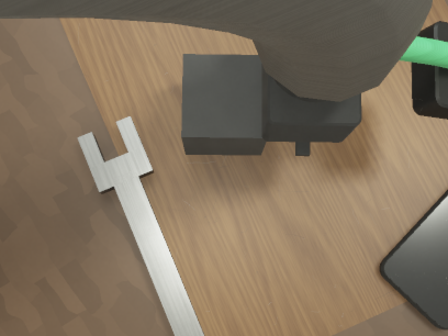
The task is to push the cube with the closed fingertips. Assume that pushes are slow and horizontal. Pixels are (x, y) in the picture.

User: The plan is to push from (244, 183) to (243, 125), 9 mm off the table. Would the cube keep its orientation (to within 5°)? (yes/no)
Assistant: no
